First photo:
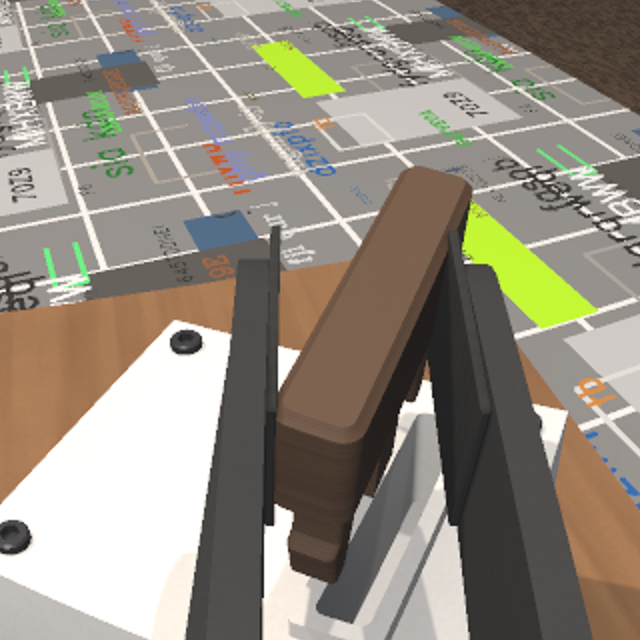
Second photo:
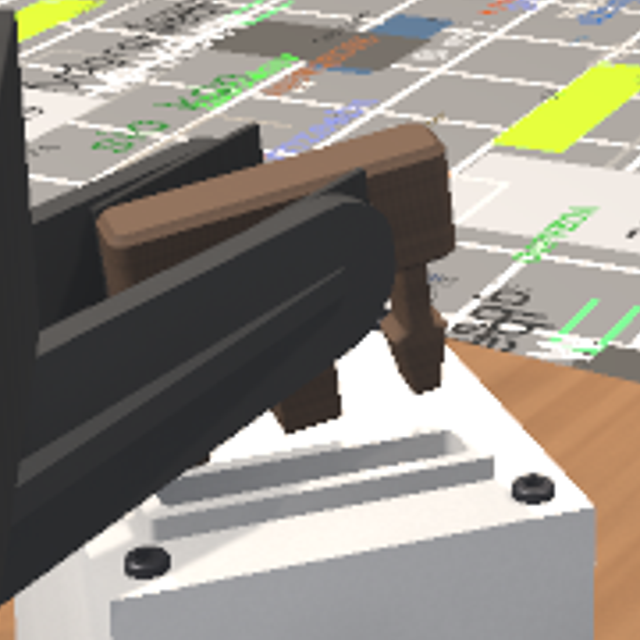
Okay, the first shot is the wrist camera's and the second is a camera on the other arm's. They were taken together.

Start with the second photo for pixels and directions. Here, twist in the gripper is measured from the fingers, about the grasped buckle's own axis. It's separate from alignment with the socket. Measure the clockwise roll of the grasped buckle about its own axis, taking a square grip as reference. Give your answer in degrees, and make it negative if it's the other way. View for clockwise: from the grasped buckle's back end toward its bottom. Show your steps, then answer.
Across its bottom, its midline runs from [175, 459] to [434, 375]
Square in the fingers, that would run from [201, 485] to [405, 353]
So it's rolled about 23° clockwise
Final answer: 23

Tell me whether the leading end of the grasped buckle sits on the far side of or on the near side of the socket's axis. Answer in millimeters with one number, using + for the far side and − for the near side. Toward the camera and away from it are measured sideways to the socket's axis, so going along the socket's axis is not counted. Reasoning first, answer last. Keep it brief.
The second photo: bottom at [307, 416], socket at [312, 467]
The first photo: bottom at [361, 470], socket at [396, 508]
Let g be the gap along the axis, d the offset away from the second photo's camera, and s the offset to the right in the second photo
s ≈ -0.5 mm
In the second photo it looks 5.9 mm out along the axis: 0.9 g + 0.44 d = 5.9
In the first photo it looks -4.6 mm across the axis (right is positive): -0.83 d + 0.56 s = -4.6
Solving: g = 4.0 mm, d = 5.2 mm
Final answer: 5.2

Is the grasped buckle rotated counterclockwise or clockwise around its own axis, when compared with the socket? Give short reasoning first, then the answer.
Across its bottom, its midline runs from [175, 459] to [434, 375]
Matched to the socket, that would run from [174, 457] to [435, 377]
So it's rolled about 2° counterclockwise
Final answer: counterclockwise

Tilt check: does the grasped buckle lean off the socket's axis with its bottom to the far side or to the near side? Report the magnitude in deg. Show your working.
If it were straight, the grasped buckle would be seen about 65° from end-on
It's seen about 55° from end-on
Its back end leans 65 - 55 = 10° to the near side, so its bottom points to the far side
Final answer: far side, 10°

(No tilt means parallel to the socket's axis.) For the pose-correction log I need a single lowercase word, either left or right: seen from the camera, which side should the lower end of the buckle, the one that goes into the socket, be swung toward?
left

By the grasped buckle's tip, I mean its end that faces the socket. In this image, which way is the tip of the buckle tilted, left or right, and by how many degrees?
Right, 6 degrees

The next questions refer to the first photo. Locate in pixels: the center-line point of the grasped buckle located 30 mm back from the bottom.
[383, 299]

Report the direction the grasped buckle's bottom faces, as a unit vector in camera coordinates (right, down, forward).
[-0.06, 0.79, 0.60]

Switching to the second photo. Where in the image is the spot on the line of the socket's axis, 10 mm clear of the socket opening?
[310, 388]

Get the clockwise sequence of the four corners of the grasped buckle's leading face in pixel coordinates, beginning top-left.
[168, 446], [425, 363], [443, 387], [182, 472]

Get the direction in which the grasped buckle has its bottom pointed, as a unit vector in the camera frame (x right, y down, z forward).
[0.09, 0.91, 0.39]

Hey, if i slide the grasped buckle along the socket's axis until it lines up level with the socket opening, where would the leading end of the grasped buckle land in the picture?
[307, 447]

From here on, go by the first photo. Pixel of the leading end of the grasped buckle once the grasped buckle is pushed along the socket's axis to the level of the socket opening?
[361, 492]
